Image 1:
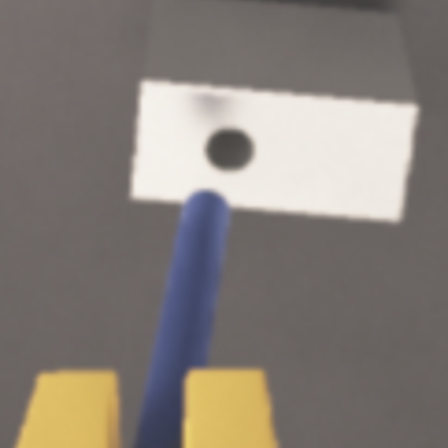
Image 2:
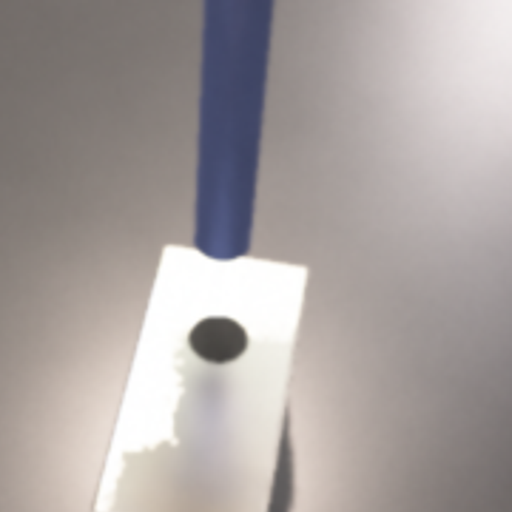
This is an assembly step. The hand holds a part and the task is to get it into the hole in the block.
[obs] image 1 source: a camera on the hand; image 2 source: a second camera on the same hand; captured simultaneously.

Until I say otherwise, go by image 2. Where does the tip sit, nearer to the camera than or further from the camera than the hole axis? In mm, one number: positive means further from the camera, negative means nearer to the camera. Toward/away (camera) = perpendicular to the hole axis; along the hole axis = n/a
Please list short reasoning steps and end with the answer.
Image 2: tip at (222, 242), hole at (218, 338)
Image 1: tip at (206, 209), hole at (230, 149)
Let g be the gap along the axis, d the offset away from image 2's camera, and s the offset to the right in image 2
s ≈ -0.3 mm
In image 2 it looks 10.2 mm out along the axis: 0.58 g + 0.81 d = 10.2
In image 1 it looks -2.9 mm across the axis (right is positive): -1.0 d - 0.03 s = -2.9
Solving: g = 13.5 mm, d = 2.9 mm
=> 2.9
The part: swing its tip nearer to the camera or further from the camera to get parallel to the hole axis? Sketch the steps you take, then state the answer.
If it were straight, the part would be seen about 41° from end-on
It's seen about 45° from end-on
Its rear end leans 45 - 41 = 4° further from the camera, so its tip points nearer to the camera
=> Further
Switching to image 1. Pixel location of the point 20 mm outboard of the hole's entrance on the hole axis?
(229, 237)
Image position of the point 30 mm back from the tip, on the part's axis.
(178, 369)
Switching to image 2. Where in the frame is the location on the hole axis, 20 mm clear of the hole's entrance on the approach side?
(226, 222)
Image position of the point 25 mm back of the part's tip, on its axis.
(236, 42)
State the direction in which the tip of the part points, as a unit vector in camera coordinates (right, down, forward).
[-0.01, 0.63, 0.78]
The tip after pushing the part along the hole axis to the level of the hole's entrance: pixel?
(217, 317)
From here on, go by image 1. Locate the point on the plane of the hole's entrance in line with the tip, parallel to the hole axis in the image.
(208, 152)
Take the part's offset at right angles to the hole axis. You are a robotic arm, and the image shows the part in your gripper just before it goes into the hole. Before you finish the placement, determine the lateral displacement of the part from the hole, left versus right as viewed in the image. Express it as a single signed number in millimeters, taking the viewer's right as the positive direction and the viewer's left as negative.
-2.9 mm
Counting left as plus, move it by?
-2.9 mm
